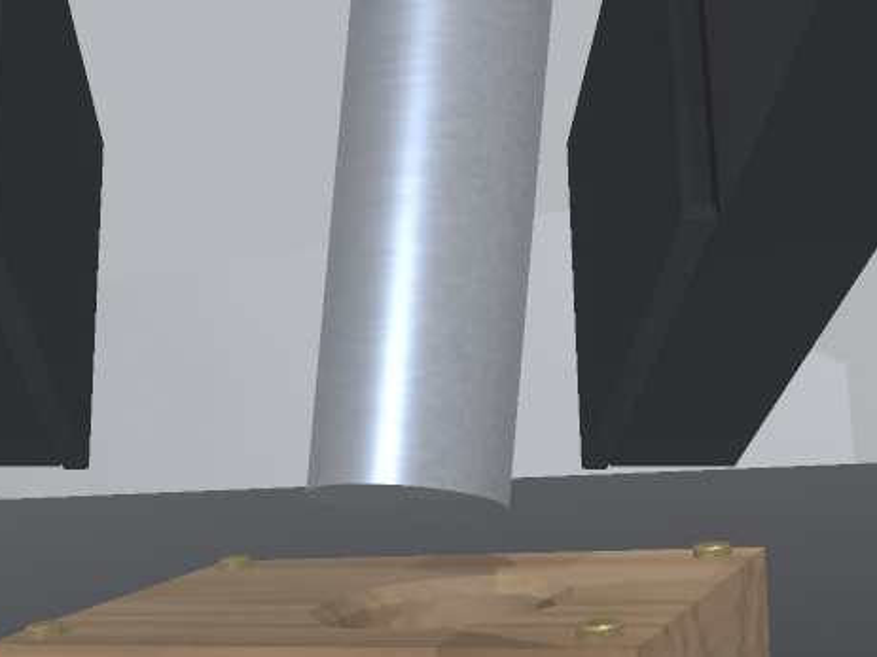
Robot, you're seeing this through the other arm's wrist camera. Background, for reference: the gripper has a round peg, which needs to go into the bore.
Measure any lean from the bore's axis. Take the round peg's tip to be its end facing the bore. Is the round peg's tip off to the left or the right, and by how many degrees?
The left, 10°
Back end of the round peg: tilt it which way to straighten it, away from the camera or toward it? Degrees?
Toward the camera, 16°
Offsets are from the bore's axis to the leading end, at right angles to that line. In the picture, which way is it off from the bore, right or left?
left
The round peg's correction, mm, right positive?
3 mm
